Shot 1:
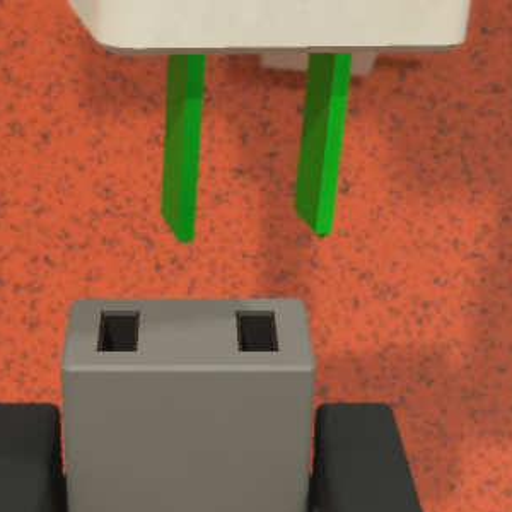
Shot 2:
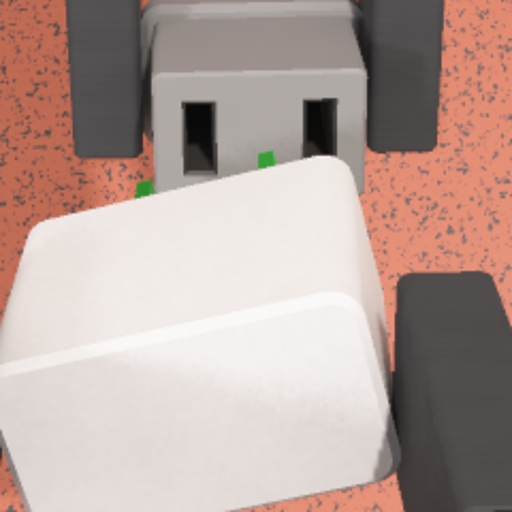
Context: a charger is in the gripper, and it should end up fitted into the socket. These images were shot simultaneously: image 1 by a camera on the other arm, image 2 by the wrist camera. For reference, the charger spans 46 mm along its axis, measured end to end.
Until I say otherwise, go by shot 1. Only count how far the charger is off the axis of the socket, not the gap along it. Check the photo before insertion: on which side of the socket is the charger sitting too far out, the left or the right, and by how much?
The right, 5.1 mm
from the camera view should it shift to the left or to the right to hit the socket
to the left
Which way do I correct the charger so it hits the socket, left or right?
left
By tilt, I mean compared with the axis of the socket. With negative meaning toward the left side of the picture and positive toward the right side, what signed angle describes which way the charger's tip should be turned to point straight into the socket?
+3°
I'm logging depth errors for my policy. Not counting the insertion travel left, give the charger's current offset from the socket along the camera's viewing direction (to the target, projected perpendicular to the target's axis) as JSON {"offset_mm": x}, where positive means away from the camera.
{"offset_mm": 2.4}
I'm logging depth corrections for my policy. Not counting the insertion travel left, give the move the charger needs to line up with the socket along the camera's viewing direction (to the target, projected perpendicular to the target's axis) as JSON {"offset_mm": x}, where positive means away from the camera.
{"offset_mm": -2.4}
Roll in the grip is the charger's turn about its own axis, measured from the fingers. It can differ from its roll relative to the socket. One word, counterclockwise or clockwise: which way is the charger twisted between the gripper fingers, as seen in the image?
counterclockwise
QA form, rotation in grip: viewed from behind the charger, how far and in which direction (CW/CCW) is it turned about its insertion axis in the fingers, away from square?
14° CCW
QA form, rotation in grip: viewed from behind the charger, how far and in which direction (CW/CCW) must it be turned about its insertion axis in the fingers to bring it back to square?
14° CW
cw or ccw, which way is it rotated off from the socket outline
ccw
